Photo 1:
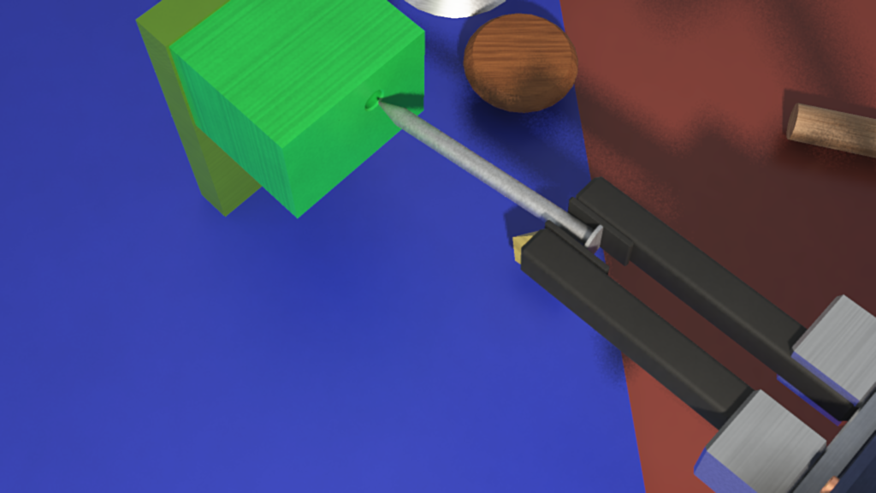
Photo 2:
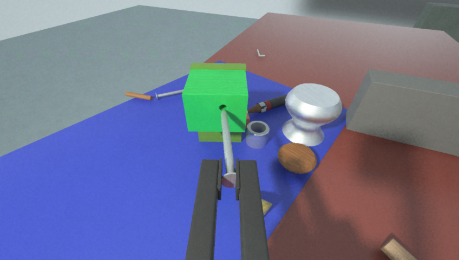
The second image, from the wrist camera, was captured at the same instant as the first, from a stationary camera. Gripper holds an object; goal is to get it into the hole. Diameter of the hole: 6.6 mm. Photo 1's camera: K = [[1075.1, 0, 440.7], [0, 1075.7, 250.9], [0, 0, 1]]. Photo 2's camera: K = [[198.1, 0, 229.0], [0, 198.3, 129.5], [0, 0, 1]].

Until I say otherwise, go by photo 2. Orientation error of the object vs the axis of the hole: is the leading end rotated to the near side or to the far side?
Far side
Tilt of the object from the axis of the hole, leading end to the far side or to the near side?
Far side
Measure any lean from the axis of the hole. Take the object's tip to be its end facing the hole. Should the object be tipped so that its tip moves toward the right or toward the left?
Its tip should move toward the right.
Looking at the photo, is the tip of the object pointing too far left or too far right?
It's pointing too far left.
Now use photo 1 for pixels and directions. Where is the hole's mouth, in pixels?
(374, 100)
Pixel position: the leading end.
(378, 102)
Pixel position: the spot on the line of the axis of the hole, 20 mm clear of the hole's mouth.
(425, 143)
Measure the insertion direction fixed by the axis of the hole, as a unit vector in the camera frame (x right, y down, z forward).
[-0.72, -0.63, 0.29]
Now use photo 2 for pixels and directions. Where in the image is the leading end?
(223, 109)
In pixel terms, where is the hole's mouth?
(223, 108)
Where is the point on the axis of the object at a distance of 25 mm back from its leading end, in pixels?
(225, 127)
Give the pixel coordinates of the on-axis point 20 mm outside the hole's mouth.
(222, 123)
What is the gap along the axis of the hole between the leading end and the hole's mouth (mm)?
1.4
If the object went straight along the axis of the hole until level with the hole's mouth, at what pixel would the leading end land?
(223, 108)
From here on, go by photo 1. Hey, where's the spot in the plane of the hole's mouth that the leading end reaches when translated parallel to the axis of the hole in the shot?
(375, 99)
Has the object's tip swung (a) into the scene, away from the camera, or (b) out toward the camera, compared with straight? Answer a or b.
a
